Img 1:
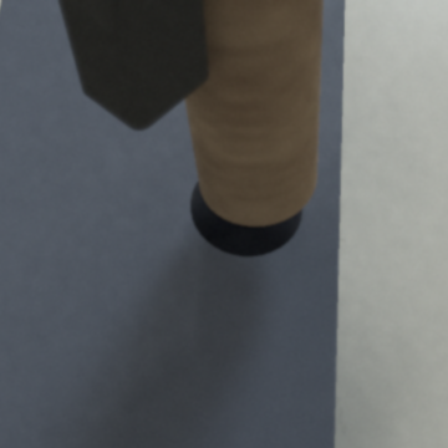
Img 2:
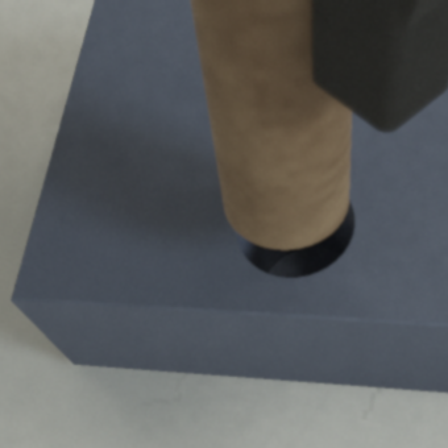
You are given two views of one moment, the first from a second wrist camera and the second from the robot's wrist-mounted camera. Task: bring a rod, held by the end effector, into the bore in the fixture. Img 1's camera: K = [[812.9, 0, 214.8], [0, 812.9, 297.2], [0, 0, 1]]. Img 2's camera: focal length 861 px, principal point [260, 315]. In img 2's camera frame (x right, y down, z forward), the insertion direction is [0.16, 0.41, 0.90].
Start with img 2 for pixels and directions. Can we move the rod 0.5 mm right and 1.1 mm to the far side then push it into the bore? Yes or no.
No. Swing the rod's upper end 7 degrees left and 6 degrees to the near side, pivoting on its bottom. Then make that move, and push it straight in.
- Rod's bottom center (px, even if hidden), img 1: [258, 186]
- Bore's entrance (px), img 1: [246, 206]
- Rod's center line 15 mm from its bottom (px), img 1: [253, 109]
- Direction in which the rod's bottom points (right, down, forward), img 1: [0.09, 0.48, 0.87]
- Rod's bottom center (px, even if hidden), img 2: [286, 208]
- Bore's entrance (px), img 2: [295, 224]
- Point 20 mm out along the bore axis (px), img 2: [272, 133]
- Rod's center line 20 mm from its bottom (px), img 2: [279, 89]
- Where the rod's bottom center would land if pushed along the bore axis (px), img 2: [292, 232]
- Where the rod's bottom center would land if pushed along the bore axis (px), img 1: [254, 208]

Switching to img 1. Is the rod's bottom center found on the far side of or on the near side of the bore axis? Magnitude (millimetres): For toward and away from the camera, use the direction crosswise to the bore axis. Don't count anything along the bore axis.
0.1 mm to the near side
